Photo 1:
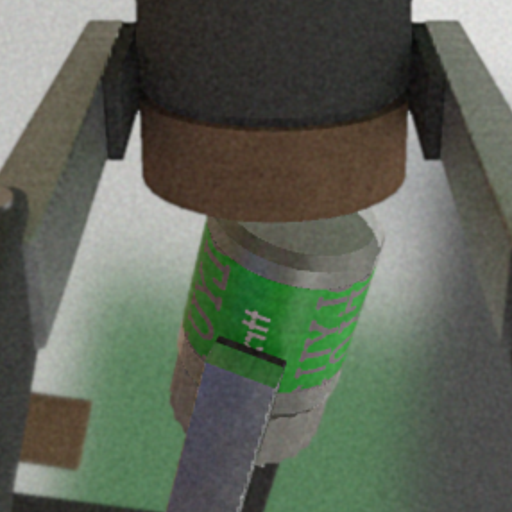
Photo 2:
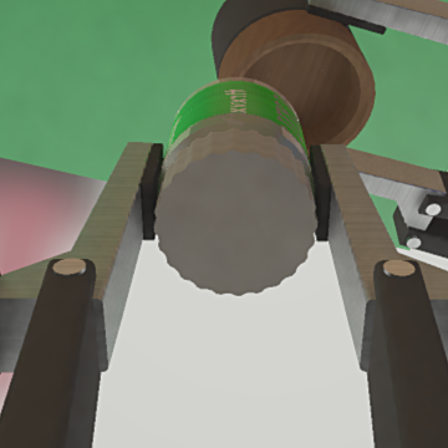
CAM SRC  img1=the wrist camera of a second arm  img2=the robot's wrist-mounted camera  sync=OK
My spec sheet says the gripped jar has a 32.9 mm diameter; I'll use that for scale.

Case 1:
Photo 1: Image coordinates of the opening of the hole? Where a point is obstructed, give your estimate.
[273, 168]
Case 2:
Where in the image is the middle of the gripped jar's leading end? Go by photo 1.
[300, 206]
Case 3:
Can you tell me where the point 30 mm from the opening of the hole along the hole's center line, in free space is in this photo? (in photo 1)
[273, 334]
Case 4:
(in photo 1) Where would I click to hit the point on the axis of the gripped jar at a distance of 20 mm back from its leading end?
[276, 291]
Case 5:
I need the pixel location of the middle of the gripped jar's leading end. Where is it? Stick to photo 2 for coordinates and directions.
[236, 138]
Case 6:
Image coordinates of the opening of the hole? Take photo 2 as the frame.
[299, 104]
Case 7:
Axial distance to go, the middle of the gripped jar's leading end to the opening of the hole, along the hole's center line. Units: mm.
14 mm
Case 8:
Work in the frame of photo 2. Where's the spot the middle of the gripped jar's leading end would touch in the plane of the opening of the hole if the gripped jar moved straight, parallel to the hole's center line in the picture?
[230, 107]
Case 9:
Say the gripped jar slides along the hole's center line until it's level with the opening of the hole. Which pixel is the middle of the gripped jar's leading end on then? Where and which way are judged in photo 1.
[301, 131]
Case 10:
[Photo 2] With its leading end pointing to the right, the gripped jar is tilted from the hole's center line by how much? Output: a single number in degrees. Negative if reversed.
2
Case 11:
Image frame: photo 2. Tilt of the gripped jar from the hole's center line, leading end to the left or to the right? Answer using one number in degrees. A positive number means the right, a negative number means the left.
2
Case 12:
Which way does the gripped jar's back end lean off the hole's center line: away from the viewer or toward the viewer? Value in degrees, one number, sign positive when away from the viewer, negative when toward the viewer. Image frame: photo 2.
-16
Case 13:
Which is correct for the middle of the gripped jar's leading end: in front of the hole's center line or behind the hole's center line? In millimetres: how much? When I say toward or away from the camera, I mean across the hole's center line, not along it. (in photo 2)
5 mm in front
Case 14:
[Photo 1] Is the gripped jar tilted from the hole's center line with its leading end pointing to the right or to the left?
Right
